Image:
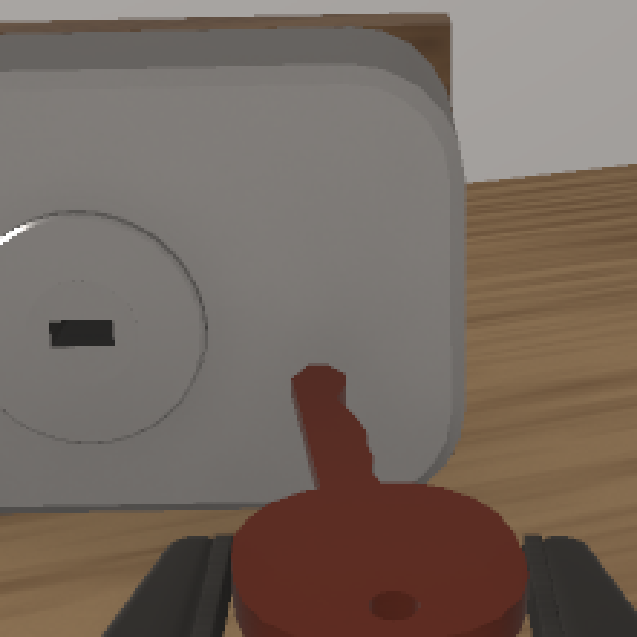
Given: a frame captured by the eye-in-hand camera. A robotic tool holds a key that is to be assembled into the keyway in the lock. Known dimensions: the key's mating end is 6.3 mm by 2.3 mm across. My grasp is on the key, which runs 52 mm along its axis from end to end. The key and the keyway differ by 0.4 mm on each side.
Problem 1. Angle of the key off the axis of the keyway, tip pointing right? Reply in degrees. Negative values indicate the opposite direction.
-10
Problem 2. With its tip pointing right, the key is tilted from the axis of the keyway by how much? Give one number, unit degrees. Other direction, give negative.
-10
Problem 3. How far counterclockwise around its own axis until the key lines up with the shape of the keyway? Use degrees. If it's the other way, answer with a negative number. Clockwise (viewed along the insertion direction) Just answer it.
1
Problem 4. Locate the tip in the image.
(316, 374)
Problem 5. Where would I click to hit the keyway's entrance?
(81, 333)
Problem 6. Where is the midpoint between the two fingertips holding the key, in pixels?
(377, 555)
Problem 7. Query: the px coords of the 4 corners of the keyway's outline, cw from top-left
(48, 320), (113, 319), (115, 345), (51, 346)
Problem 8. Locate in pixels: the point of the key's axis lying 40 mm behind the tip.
(378, 573)
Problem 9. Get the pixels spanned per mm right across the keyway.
9.2
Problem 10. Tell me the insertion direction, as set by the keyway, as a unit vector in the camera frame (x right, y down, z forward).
[0.00, -0.29, 0.96]
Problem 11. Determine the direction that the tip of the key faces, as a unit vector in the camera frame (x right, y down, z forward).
[-0.17, -0.33, 0.93]
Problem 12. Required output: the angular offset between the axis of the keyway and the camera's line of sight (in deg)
24 deg
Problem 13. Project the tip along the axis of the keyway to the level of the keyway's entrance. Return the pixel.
(317, 372)
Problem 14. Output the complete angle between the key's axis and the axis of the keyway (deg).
10 deg
